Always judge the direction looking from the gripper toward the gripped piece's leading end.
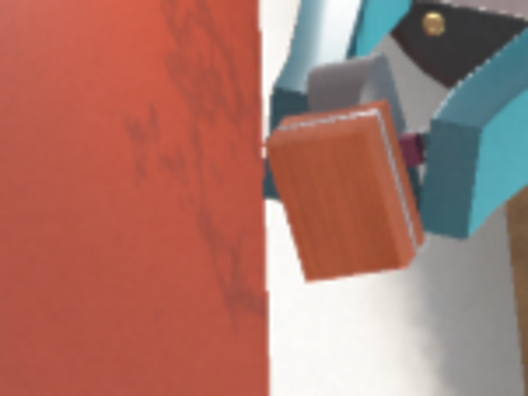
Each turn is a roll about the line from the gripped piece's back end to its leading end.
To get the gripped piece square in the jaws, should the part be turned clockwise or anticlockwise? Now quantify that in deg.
anticlockwise, 22°
